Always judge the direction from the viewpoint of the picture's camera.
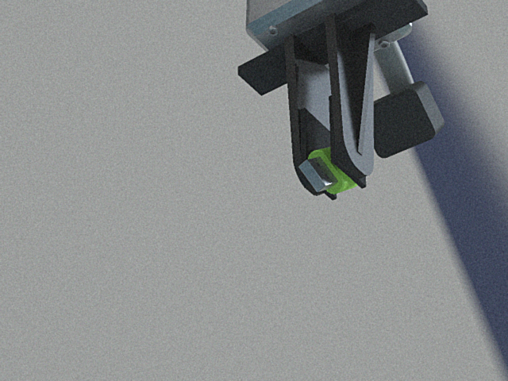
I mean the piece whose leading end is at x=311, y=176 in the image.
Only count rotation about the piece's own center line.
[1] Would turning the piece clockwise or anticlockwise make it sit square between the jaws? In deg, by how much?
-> Clockwise, 16°
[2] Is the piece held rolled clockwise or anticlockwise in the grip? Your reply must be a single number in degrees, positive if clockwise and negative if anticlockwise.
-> -16
